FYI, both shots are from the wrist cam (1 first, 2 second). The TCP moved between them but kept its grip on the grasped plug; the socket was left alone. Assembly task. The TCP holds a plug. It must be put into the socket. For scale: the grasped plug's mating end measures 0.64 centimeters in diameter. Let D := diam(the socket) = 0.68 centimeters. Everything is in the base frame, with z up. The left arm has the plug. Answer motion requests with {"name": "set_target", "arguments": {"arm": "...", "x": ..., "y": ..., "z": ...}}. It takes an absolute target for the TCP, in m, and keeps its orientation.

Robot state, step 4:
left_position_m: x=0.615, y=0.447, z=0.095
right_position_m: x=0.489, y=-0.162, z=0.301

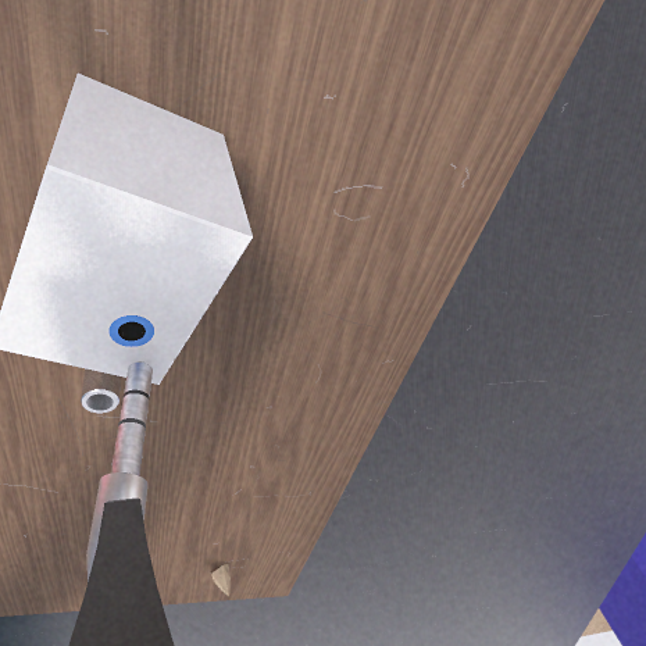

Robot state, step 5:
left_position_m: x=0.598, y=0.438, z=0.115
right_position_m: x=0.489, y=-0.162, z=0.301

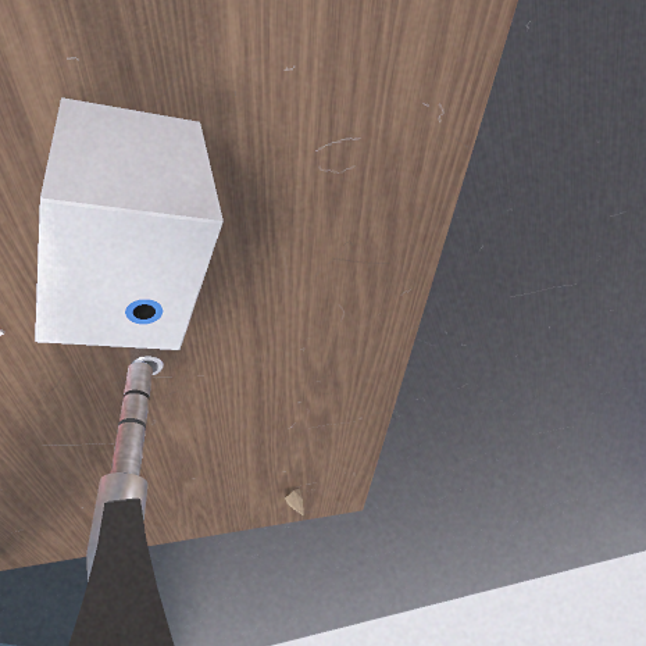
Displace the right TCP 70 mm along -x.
{"name": "set_target", "arguments": {"arm": "right", "x": 0.419, "y": -0.162, "z": 0.301}}
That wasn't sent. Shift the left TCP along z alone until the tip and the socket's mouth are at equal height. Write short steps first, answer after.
Now at x=0.598, y=0.438, z=0.115
Move by x=0.000, y=0.000, z=-0.022
x: 0.598 + 0.000 = 0.598
y: 0.438 + 0.000 = 0.438
z: 0.115 - 0.022 = 0.093
Answer: {"name": "set_target", "arguments": {"arm": "left", "x": 0.598, "y": 0.438, "z": 0.093}}
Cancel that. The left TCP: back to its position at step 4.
{"name": "set_target", "arguments": {"arm": "left", "x": 0.615, "y": 0.447, "z": 0.095}}
